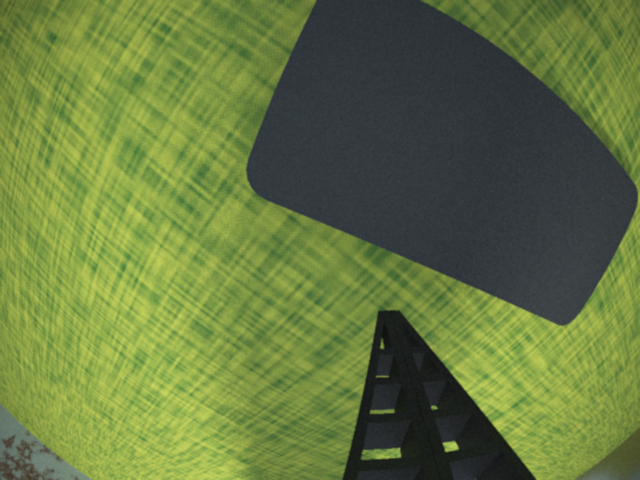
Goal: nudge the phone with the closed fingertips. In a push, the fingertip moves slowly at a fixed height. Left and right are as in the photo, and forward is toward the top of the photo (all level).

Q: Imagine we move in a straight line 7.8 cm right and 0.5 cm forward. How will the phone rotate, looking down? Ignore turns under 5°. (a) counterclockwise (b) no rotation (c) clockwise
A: a

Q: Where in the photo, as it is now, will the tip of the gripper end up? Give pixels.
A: (551, 296)

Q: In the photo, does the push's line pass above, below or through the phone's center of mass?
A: Below it

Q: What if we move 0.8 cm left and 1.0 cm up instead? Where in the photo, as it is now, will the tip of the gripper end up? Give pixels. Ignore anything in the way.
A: (370, 334)
